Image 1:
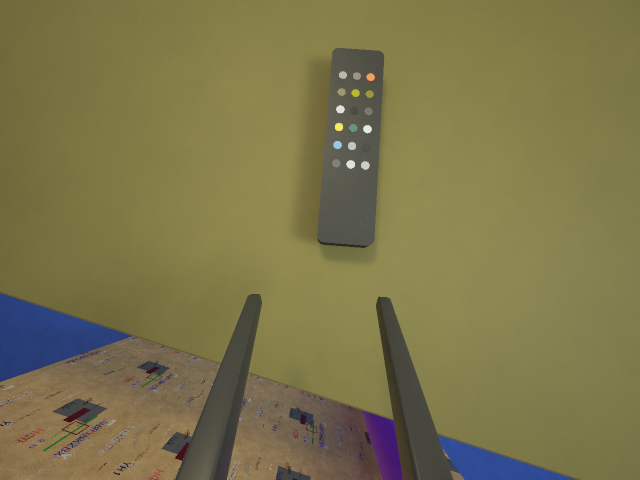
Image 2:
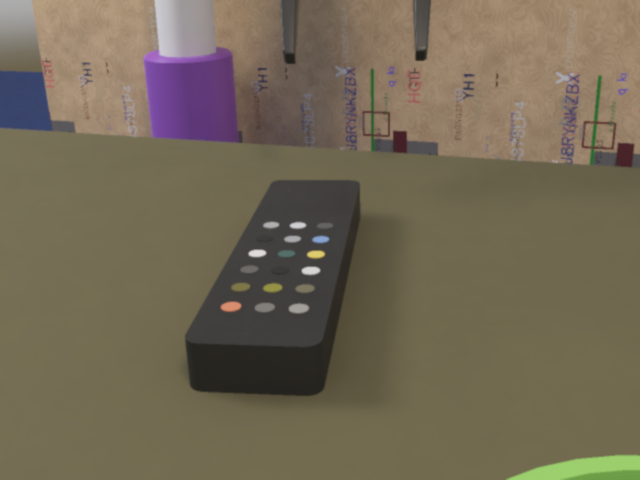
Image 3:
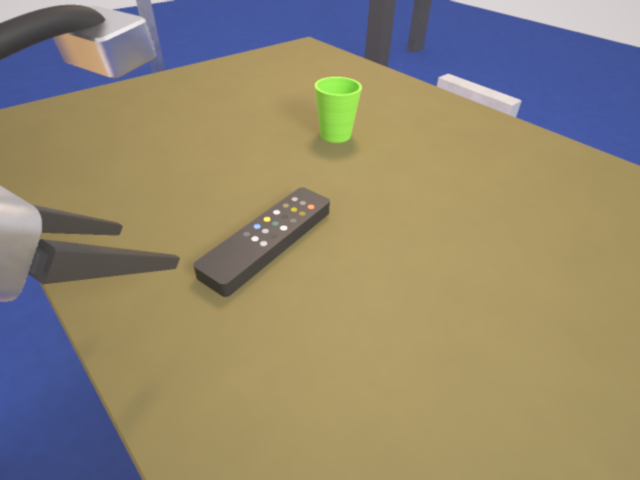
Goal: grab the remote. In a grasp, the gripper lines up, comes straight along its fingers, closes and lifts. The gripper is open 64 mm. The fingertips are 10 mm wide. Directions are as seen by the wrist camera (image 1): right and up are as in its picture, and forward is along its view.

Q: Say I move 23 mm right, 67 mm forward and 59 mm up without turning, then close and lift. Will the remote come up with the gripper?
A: Yes
